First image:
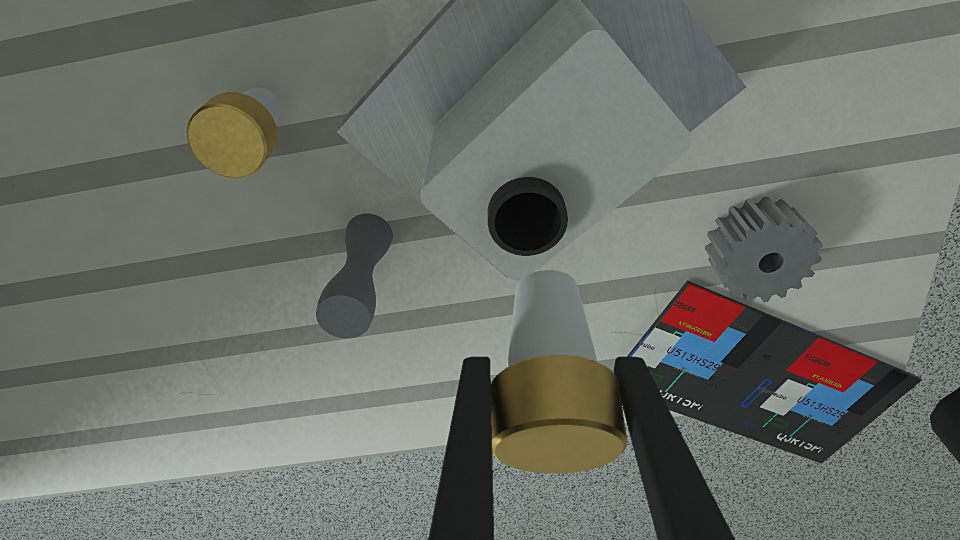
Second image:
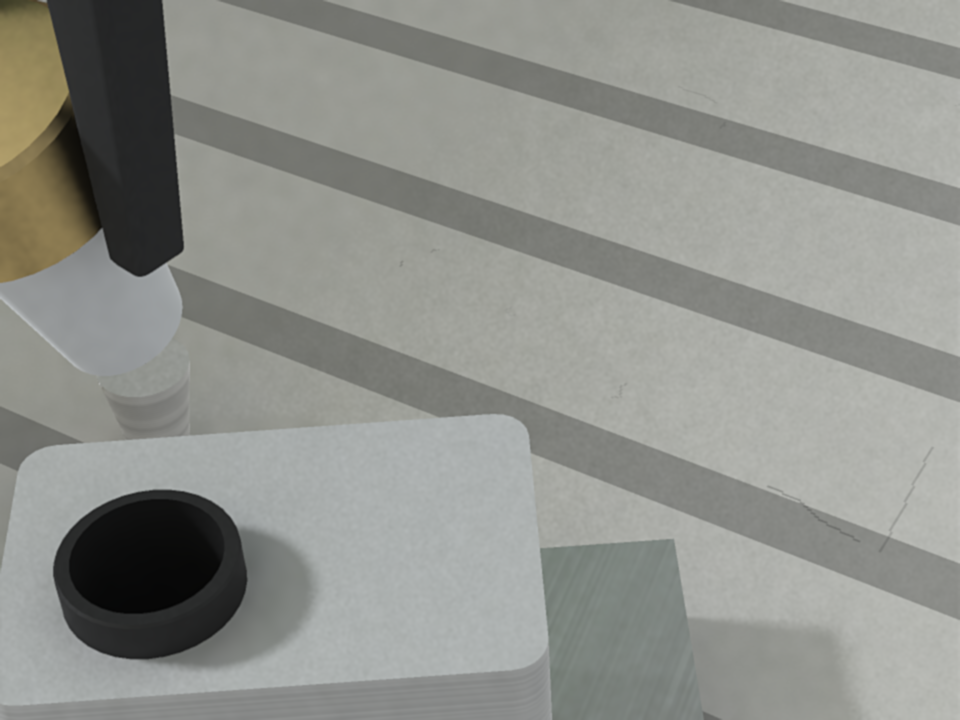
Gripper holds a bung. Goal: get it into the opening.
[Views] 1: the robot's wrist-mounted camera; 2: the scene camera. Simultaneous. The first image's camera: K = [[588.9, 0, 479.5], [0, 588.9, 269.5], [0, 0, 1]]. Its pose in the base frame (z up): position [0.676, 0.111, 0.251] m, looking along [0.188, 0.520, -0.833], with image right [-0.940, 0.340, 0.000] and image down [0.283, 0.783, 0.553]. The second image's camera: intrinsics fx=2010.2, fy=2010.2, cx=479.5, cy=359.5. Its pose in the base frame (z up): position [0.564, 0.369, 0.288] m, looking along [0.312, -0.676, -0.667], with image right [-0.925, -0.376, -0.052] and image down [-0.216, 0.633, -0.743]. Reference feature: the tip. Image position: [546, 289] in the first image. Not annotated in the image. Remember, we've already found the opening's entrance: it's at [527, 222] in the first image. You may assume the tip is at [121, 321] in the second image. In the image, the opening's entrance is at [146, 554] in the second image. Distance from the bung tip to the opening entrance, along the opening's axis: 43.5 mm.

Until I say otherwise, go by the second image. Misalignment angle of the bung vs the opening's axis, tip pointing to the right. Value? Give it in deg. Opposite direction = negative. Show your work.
Tip at [121, 321]
30 mm back along its center line: [19, 179]
If it were straight, that would be at [79, 134]
The difference has a component of 68.6 px to the left
At about 8.49 px/mm, that's 68.6 / 8.49 = 8.1 mm
Its back end leans asin(8.1 / 30) = 16° that way, so its tip points to the right
Answer: +16
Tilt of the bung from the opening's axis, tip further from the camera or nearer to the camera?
further
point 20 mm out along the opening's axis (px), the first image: [532, 253]
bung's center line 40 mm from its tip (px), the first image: [556, 427]
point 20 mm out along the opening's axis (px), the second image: [123, 456]
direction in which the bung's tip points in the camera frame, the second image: [0.26, 0.55, 0.79]
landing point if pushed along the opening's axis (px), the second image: [173, 548]
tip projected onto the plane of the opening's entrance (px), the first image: [534, 214]
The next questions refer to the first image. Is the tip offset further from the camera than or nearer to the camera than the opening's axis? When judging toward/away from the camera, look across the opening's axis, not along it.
nearer
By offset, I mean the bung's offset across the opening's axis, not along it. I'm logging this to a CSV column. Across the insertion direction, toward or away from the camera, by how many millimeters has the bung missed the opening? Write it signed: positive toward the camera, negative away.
2.9
